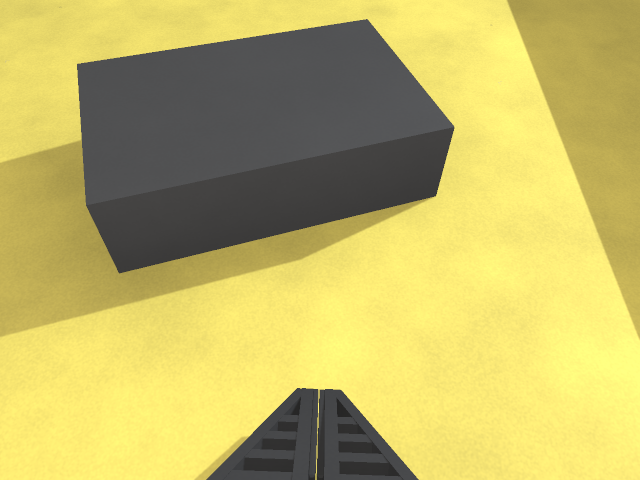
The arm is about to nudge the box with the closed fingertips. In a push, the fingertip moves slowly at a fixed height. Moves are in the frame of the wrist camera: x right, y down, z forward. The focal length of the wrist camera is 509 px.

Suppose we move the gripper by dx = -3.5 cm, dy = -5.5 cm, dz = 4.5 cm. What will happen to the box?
It slides, and turns clockwise by about 15° (seen from above).

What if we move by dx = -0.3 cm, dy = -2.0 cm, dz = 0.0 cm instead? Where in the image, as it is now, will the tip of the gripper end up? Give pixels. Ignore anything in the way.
(307, 317)

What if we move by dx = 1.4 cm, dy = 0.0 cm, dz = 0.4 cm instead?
(374, 397)

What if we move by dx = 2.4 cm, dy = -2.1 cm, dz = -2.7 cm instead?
(448, 332)

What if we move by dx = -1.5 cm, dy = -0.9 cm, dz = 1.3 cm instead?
(263, 352)

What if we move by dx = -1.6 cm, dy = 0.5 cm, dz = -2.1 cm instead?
(237, 464)

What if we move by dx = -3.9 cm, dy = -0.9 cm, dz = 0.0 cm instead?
(153, 366)
